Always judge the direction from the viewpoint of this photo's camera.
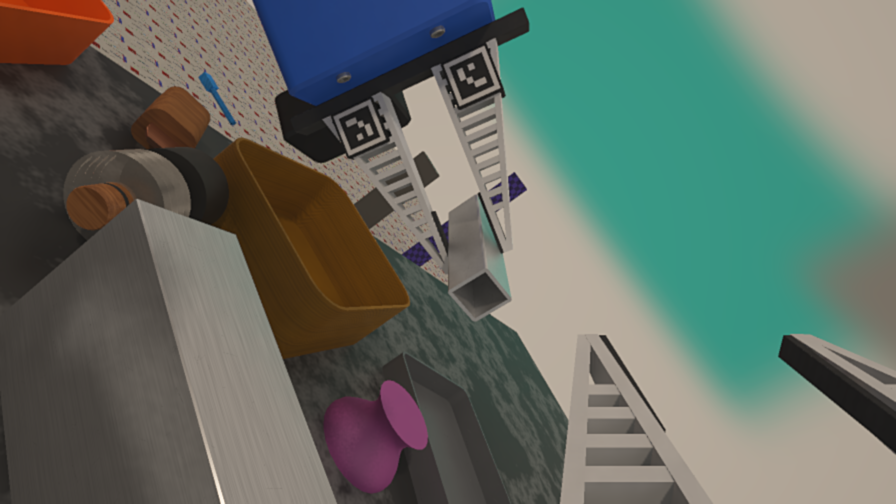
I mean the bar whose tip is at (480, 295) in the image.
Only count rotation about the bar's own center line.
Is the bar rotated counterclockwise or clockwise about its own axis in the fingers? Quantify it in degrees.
counterclockwise, 12°

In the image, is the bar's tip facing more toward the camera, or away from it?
toward
